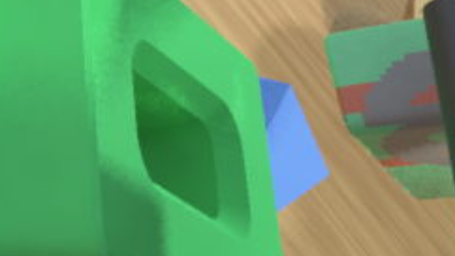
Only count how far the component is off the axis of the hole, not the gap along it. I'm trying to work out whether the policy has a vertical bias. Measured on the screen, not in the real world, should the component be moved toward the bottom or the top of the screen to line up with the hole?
Bottom
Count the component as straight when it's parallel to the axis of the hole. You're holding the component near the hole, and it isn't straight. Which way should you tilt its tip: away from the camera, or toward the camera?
away
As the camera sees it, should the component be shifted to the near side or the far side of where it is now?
the far side
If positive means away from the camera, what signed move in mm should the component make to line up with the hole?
+4.1 mm
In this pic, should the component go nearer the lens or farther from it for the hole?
Farther
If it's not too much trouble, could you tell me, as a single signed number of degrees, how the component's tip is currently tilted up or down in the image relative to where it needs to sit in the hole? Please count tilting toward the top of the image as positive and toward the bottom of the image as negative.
-3°
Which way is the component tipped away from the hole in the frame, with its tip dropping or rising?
dropping
